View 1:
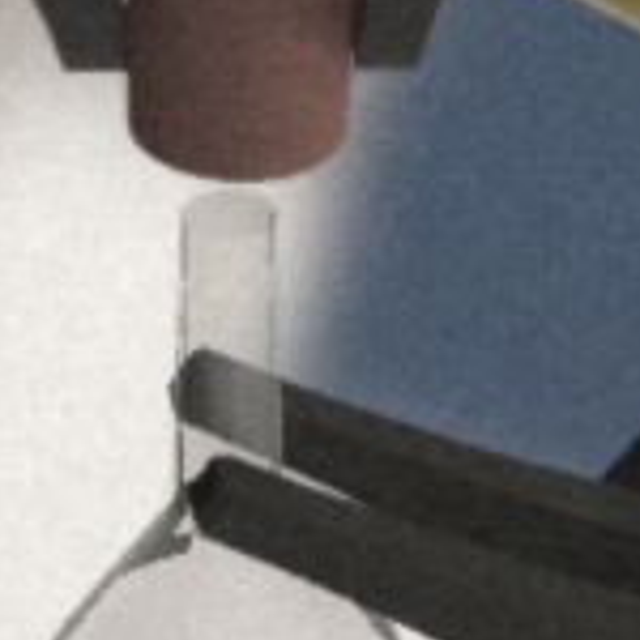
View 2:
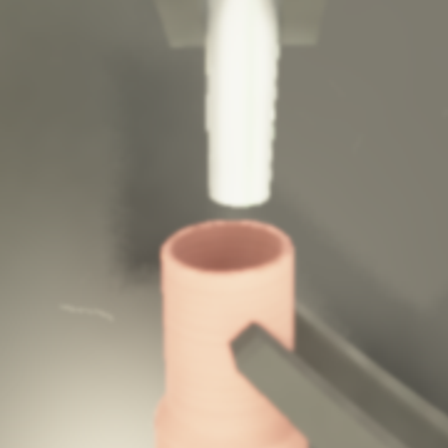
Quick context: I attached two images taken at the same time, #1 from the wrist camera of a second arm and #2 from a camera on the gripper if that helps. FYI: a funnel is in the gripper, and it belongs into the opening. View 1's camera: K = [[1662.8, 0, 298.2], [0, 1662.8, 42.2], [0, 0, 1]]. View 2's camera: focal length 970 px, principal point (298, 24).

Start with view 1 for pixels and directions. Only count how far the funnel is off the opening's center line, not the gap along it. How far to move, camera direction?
2.6 mm away from the camera.
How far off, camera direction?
2.6 mm too close to the camera.
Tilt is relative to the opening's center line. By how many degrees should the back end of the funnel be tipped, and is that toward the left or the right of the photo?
2°, toward the left.
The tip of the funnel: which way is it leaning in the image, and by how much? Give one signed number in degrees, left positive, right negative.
2°
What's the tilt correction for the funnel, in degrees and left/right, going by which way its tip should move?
2° right
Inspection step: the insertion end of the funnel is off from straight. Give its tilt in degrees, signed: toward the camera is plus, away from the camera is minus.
-2°
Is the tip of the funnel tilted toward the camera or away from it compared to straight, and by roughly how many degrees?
Away from the camera, 2°
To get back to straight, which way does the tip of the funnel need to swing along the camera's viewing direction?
Toward the camera
